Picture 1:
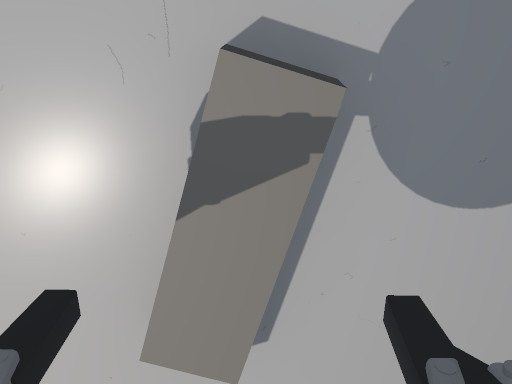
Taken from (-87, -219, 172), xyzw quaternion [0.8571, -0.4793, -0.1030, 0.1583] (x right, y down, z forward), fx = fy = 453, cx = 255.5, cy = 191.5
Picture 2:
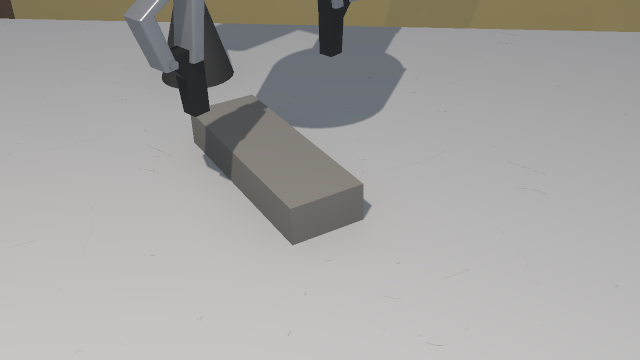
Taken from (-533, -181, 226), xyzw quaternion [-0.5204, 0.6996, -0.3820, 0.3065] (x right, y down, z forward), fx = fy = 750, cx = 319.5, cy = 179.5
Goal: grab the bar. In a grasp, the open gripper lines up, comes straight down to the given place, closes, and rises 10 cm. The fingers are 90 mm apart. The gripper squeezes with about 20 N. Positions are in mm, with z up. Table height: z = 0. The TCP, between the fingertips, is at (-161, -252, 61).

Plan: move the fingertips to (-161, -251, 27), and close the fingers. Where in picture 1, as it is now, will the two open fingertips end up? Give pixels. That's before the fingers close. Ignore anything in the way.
(113, 245) and (361, 249)

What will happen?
The fingers miss it, and close on air.

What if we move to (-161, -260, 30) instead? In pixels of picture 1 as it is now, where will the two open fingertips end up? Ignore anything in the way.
(132, 263) and (383, 267)
